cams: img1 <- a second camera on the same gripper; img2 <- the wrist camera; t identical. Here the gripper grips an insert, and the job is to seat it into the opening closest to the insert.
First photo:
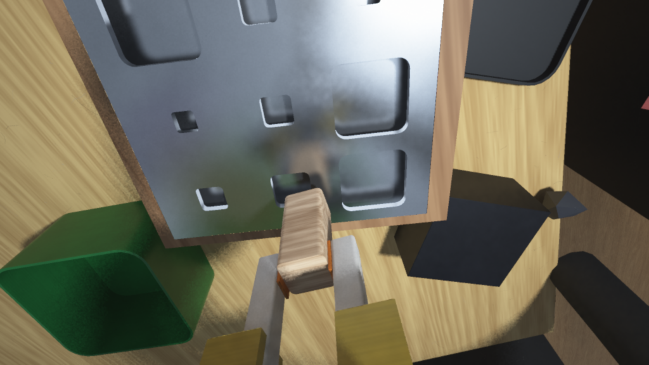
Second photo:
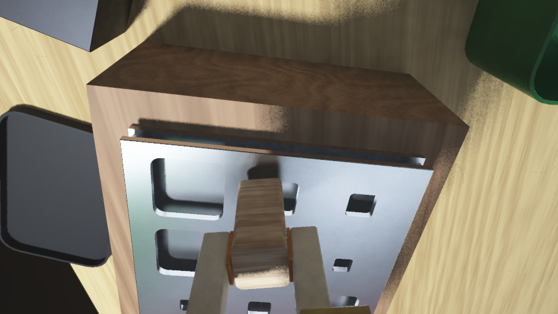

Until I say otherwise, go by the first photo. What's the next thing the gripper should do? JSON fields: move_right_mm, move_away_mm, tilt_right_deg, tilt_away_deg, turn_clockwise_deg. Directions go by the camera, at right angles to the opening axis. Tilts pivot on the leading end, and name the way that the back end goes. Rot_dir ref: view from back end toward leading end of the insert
{"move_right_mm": -10.3, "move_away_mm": -4.9, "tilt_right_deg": -1, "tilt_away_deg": -3, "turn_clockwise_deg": 11}
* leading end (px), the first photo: [308, 206]
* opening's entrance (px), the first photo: [292, 190]
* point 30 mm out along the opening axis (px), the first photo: [288, 221]
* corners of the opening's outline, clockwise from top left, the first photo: [269, 176], [308, 171], [313, 204], [276, 208]
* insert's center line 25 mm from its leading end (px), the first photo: [307, 235]
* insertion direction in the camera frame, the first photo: [-0.03, -0.51, 0.86]
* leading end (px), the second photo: [261, 196]
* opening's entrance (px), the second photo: [276, 198]
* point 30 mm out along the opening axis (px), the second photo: [278, 235]
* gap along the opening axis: 8.8 mm
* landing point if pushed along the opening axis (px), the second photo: [262, 187]
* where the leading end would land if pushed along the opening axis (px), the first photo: [308, 198]

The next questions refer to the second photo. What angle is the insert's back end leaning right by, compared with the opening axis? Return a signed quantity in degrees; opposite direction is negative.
0
